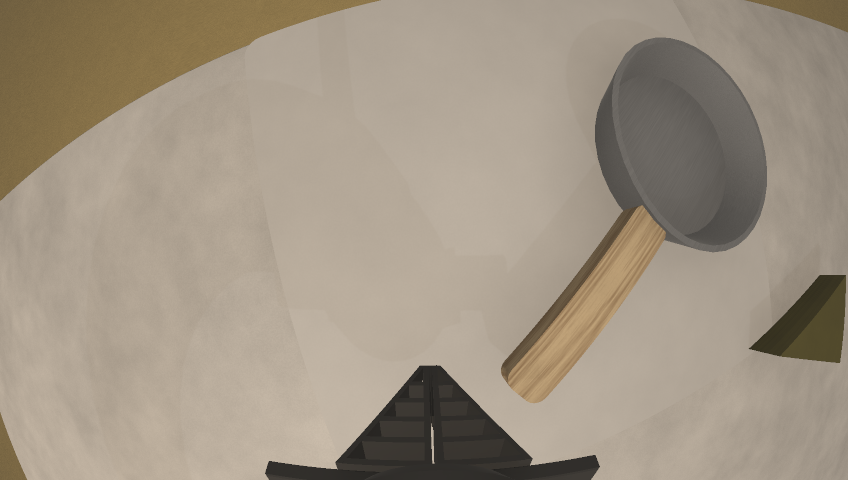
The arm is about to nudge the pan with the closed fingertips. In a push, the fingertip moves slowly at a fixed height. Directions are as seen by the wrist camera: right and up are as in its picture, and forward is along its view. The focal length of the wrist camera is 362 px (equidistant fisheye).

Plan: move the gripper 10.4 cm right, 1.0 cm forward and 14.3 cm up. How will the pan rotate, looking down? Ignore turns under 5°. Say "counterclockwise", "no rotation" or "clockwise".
clockwise

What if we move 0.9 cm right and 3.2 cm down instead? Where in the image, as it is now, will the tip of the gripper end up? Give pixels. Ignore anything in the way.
(448, 432)
